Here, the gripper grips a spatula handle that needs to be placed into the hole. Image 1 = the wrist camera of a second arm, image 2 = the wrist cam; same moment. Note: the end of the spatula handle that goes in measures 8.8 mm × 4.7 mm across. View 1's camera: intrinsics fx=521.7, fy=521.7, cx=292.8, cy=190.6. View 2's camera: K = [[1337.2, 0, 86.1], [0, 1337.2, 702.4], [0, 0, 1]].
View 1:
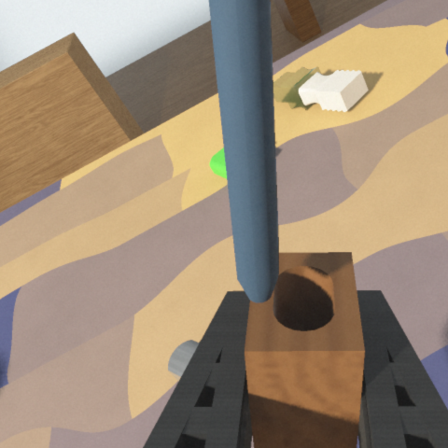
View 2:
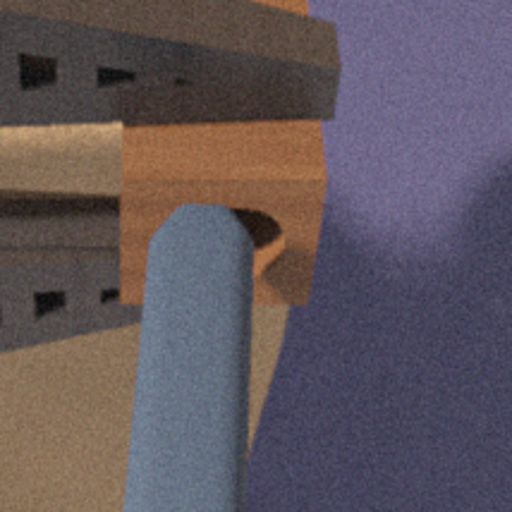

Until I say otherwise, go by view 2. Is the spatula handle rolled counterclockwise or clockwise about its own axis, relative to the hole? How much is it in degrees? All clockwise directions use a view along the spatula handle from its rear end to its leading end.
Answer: 1° counterclockwise
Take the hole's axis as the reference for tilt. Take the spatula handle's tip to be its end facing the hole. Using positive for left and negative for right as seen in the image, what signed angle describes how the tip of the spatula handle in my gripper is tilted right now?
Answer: -3°
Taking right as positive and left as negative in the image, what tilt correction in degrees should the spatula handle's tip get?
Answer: -3°
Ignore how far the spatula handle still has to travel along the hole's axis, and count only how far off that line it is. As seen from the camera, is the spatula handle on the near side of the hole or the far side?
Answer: near
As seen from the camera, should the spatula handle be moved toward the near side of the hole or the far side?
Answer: far
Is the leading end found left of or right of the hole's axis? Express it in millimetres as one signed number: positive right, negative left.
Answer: -1
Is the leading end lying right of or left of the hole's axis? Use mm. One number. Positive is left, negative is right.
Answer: 1
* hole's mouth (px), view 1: (303, 296)
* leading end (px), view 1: (260, 286)
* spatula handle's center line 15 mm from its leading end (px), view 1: (253, 182)
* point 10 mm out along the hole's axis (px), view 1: (303, 231)
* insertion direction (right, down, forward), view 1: [0.02, 0.85, 0.53]
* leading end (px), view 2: (203, 218)
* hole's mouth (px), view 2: (219, 244)
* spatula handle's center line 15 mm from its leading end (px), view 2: (195, 341)
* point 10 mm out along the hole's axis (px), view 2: (221, 321)
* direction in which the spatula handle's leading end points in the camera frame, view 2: [0.09, -0.84, 0.53]
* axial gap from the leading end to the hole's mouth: 3 mm
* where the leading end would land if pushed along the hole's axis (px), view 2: (202, 194)
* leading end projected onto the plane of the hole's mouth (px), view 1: (261, 306)
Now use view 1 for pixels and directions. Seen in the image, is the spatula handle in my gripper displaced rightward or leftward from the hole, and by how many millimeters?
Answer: Leftward, 5 mm
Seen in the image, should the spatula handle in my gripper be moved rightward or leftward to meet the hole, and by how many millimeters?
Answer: Rightward, 5 mm
